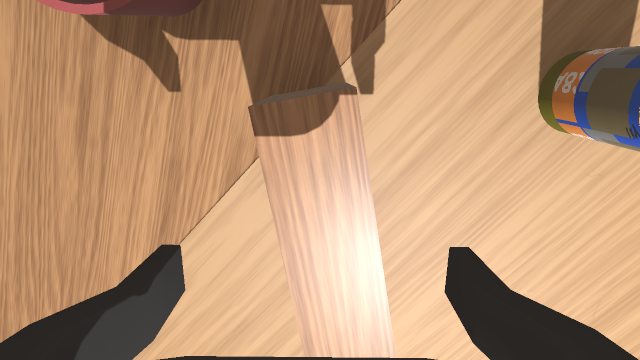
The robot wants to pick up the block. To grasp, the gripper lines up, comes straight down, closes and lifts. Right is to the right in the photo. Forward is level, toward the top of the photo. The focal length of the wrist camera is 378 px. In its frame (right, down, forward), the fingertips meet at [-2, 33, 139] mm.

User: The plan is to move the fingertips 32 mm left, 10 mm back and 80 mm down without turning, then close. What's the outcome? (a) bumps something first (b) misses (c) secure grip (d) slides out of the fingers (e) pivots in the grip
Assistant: a

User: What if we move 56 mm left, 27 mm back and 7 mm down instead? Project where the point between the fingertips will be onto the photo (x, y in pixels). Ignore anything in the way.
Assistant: [178, 319]

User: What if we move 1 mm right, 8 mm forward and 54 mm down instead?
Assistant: [318, 200]
